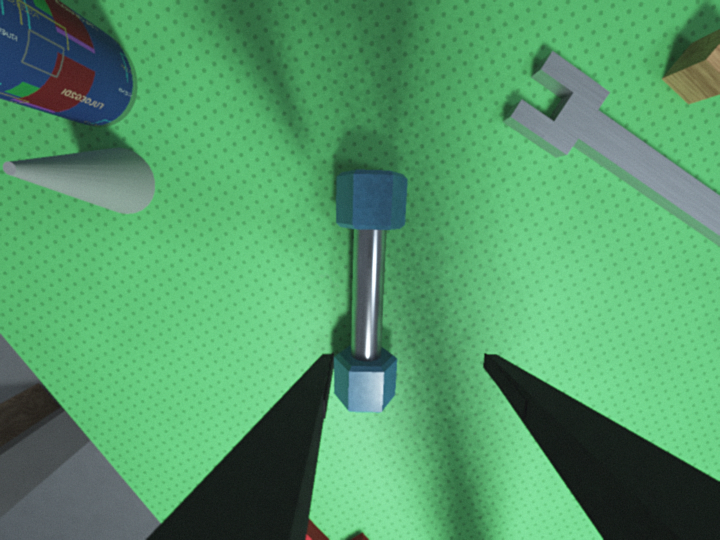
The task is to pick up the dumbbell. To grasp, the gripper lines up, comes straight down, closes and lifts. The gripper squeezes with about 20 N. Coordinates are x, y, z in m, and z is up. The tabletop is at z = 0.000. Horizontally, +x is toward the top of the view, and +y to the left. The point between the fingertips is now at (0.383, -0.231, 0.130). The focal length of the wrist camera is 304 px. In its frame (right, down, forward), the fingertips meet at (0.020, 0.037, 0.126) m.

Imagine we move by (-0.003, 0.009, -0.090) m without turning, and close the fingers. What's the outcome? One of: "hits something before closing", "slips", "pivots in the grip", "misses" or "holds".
misses
